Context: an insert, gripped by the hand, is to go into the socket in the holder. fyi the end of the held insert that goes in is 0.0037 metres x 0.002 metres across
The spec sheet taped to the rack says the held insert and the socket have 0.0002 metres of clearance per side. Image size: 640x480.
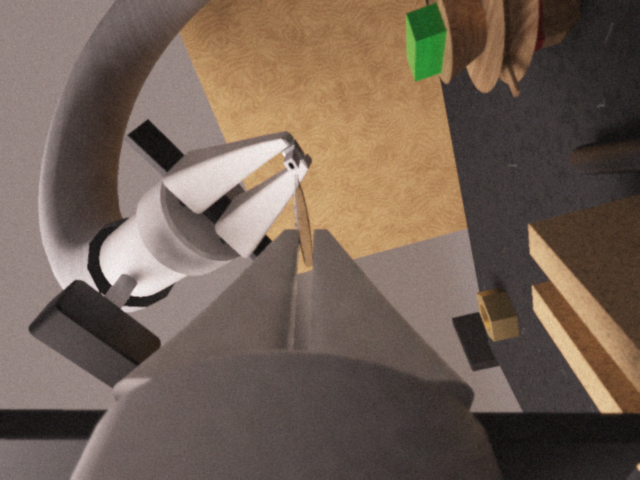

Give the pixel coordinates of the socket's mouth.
(291, 165)
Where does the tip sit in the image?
(296, 176)
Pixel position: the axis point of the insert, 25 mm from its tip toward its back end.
(299, 197)
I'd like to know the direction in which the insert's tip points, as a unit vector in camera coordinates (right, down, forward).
[-0.10, -0.49, 0.87]
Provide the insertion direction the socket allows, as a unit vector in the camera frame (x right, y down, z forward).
[0.00, -0.55, 0.83]
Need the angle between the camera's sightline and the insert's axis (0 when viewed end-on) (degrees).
21
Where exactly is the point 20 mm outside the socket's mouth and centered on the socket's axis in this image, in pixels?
(288, 183)
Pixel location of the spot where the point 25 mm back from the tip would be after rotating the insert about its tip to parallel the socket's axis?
(293, 200)
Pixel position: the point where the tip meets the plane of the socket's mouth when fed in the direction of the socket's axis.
(297, 167)
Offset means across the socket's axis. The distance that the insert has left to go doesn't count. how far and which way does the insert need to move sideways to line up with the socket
3.0 mm left
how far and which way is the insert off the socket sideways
3.0 mm right
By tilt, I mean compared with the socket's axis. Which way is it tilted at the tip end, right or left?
left
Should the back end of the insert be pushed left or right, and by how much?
Left, 5°
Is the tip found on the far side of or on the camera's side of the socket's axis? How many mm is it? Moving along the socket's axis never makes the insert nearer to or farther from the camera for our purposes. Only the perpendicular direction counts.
0.6 mm to the far side
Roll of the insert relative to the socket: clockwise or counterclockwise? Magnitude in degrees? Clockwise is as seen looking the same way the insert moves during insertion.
Unclear from this view: somewhere between 49° clockwise and 15° clockwise. A closer look or another angle would help.
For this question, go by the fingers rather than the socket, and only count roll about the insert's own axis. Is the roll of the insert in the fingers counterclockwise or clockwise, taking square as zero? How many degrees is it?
Unclear from this view: probably between 16° clockwise and 18° counterclockwise. I'd look again from closer, or from another side.
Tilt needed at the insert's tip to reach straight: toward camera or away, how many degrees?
Toward, 5°
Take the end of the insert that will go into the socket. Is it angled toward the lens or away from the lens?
Away from the lens
